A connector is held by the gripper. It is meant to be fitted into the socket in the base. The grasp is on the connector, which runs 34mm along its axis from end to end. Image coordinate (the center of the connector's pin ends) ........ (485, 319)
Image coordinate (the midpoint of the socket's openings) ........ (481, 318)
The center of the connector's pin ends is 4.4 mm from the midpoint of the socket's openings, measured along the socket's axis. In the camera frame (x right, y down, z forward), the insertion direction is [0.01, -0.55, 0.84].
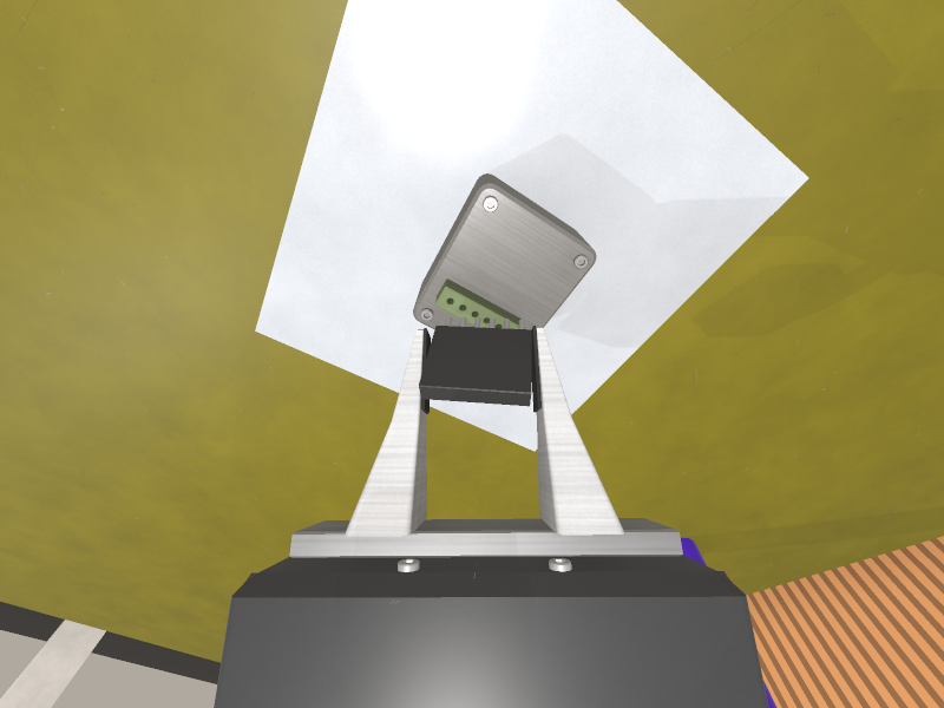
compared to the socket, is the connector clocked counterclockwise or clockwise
counterclockwise
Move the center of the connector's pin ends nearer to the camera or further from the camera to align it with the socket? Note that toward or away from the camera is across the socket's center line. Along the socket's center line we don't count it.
Further
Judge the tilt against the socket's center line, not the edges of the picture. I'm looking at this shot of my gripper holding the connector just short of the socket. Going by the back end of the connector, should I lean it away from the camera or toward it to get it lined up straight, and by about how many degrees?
Toward the camera, 11°
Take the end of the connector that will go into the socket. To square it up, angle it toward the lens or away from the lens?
Away from the lens
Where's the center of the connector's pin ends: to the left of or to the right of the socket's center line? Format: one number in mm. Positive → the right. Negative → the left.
1.5
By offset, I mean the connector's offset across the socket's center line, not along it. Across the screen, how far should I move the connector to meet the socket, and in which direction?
1.5 mm to the left
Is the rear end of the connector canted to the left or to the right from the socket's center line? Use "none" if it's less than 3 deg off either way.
Left
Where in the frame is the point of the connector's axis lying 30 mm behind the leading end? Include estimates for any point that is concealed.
(476, 384)
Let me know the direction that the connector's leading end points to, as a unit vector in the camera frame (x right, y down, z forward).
[0.12, -0.70, 0.71]
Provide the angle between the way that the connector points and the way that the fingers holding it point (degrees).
30 deg
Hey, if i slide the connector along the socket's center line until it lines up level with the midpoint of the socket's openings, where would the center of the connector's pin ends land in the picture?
(485, 314)
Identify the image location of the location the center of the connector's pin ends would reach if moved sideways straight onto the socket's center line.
(481, 323)
